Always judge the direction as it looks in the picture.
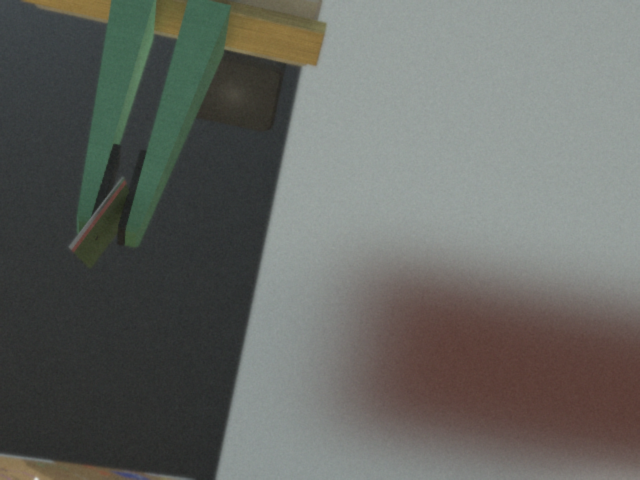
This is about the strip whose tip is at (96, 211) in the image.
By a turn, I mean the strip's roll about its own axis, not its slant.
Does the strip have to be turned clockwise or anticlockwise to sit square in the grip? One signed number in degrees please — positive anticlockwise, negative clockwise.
23.9

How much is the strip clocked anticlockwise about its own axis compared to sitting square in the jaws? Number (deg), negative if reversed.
-23.9
